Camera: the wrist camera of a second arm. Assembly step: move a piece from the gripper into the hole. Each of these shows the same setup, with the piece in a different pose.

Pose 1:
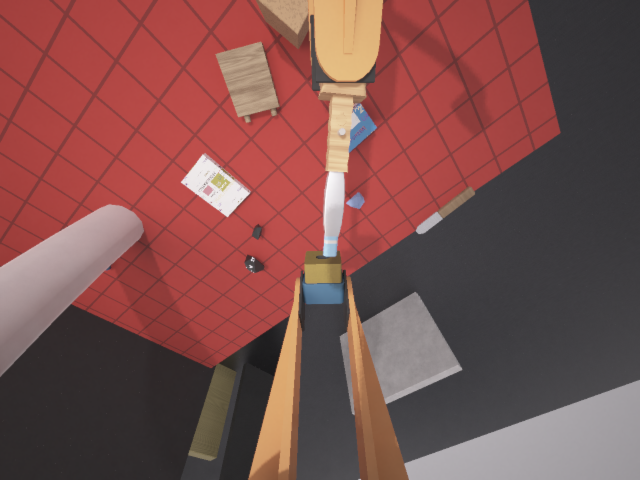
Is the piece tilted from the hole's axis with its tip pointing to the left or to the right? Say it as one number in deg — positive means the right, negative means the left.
-4
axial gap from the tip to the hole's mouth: 5.3 mm

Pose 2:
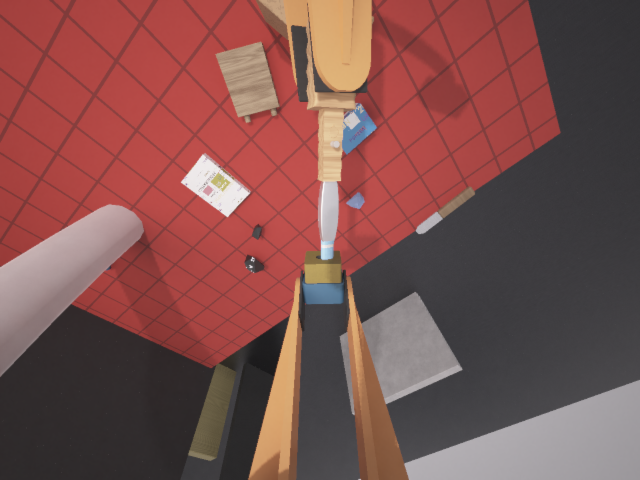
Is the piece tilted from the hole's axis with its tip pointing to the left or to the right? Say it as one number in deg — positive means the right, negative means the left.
-2
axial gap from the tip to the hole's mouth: 1.0 mm

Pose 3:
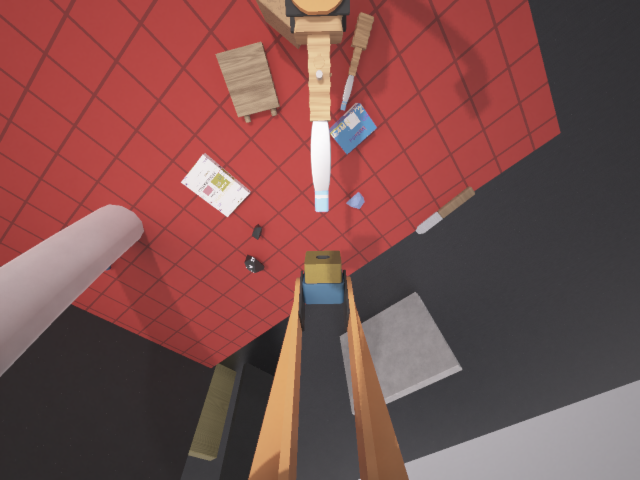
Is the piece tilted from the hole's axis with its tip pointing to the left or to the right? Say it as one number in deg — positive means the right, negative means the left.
0
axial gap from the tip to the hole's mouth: 25.6 mm

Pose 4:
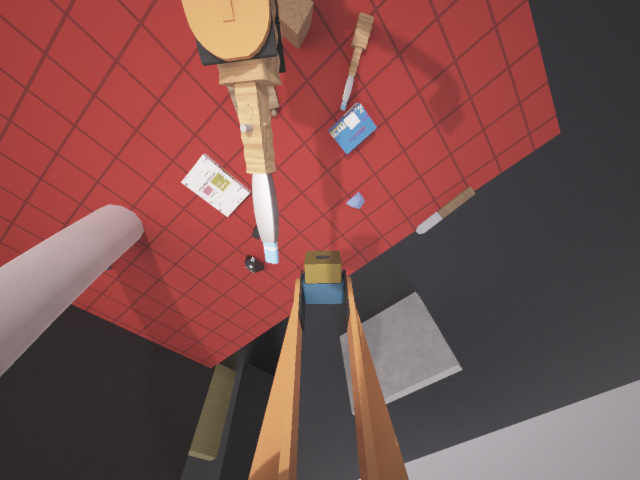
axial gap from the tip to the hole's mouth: 7.1 mm

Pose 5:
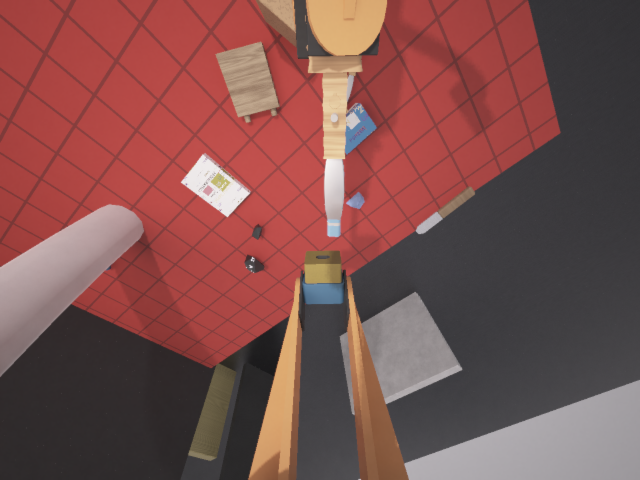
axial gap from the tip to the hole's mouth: 12.7 mm

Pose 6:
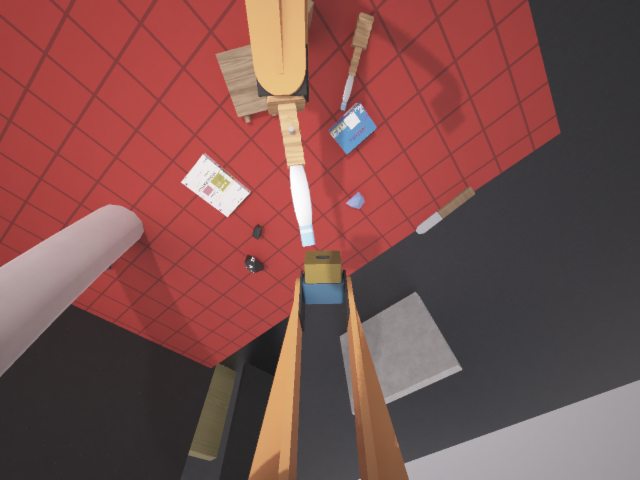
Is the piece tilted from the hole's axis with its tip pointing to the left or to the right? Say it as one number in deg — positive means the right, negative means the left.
7
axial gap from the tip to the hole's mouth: 8.6 mm
